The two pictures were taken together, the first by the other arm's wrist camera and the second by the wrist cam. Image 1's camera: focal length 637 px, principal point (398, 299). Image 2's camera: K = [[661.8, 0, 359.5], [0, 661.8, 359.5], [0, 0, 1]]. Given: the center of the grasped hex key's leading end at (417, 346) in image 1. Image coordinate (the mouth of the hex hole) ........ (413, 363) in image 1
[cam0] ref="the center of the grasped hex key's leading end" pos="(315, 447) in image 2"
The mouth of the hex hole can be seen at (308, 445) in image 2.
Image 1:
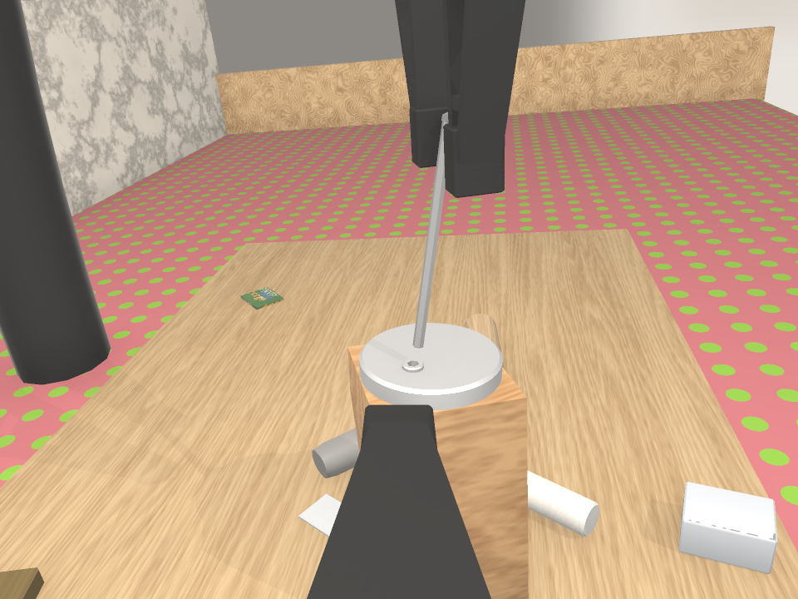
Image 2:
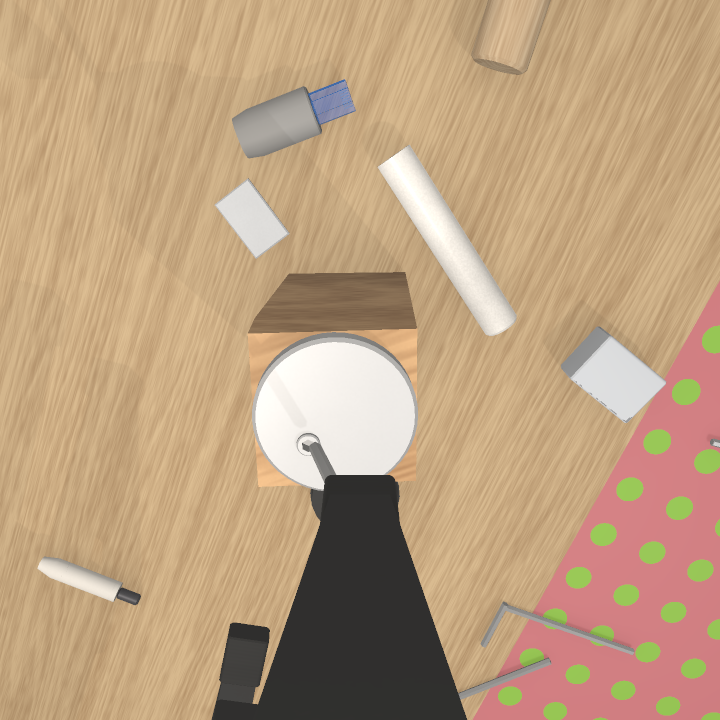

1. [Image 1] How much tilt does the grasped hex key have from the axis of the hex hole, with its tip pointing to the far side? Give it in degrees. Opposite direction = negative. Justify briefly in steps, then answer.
If it were straight, the grasped hex key would be seen about 62° from end-on
It's seen about 71° from end-on
Its tail end leans 71 - 62 = 9° to the far side, so its tip points to the near side
=> -9
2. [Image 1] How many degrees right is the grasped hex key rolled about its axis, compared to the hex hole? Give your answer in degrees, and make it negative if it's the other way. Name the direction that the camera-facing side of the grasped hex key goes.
-1
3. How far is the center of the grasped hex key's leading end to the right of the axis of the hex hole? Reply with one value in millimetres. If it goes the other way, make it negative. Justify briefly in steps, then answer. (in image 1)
Tip at (417, 346), hex hole at (413, 363)
Gap along the axis ≈ 4.9 mm
Pushed straight in, it lands at (418, 360)
Its miss has a component of 4.9 px right
Scale that way ≈ 3.13 px/mm
Offset = 4.9 / 3.13 = 1.6 mm
=> 1.6
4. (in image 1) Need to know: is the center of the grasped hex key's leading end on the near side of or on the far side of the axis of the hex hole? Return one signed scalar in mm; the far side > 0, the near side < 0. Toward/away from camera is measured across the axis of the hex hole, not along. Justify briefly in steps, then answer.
Image 1: tip at (417, 346), hex hole at (413, 363)
Image 2: tip at (315, 447), hex hole at (308, 445)
Let g be the gap along the axis, d the offset away from image 1's camera, and s the offset to the right in image 1
s ≈ 1.6 mm
In image 1 it looks 5.3 mm out along the axis: 0.87 g + 0.5 d = 5.3
In image 2 it looks 0.3 mm out along the axis: 0.42 g - 0.9 d + 0.15 s = 0.3
Solving: g = 4.8 mm, d = 2.2 mm
=> 2.2
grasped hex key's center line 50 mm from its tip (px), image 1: (439, 188)
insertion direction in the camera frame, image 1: [0.02, 0.91, 0.41]
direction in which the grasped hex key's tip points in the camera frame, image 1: [-0.12, 0.96, 0.26]
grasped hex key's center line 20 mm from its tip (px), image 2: (326, 471)
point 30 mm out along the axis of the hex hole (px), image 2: (304, 497)
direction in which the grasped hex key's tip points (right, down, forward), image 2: [-0.21, -0.17, 0.96]
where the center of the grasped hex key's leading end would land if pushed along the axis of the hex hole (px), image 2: (315, 440)
